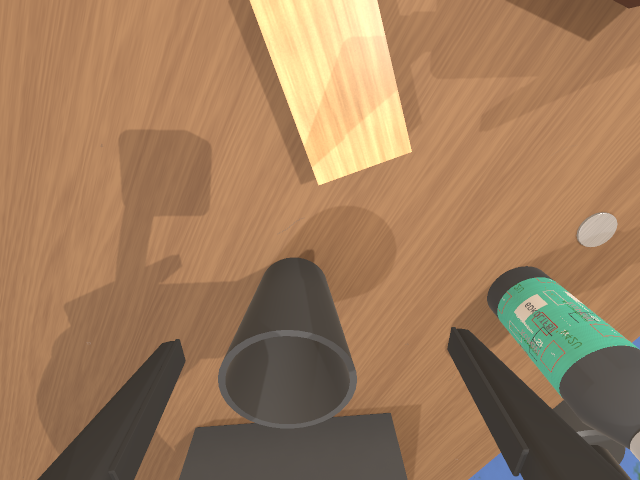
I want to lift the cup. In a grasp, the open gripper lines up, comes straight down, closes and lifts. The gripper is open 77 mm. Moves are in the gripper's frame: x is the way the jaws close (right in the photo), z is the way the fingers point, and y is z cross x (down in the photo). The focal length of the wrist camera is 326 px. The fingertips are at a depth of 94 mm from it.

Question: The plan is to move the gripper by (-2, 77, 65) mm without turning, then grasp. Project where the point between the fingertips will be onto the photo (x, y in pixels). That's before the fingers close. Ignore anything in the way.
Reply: (314, 364)

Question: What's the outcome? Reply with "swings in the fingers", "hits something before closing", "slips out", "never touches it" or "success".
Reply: hits something before closing

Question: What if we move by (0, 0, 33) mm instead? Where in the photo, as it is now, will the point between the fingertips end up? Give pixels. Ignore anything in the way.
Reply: (314, 280)

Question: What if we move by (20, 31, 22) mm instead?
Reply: (368, 360)

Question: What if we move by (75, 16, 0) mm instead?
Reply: (556, 372)

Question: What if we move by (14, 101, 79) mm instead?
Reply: (339, 373)
